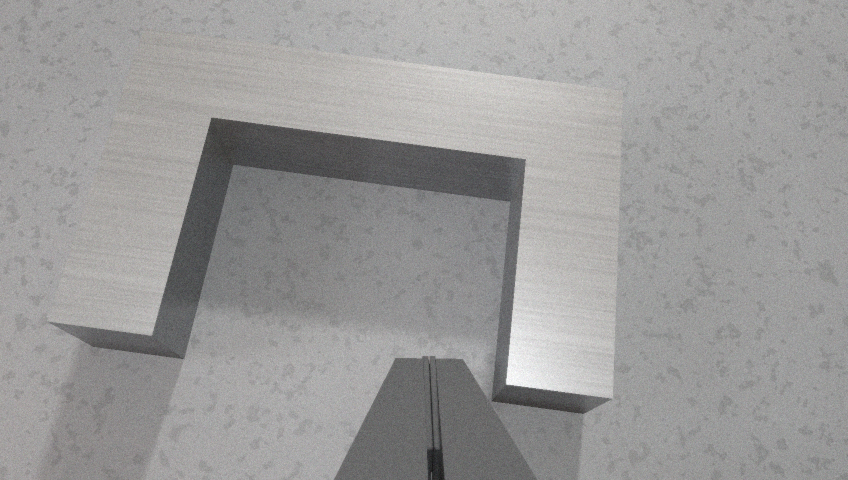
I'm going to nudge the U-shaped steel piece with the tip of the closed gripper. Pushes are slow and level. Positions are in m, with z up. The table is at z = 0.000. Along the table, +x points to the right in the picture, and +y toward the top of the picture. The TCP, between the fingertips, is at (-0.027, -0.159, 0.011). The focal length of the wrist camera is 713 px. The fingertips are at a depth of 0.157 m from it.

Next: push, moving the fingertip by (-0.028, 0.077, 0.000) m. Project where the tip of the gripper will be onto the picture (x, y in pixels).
(318, 70)

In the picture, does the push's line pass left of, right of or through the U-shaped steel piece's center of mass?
Through it

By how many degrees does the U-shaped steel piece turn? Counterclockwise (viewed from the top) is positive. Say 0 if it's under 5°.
0
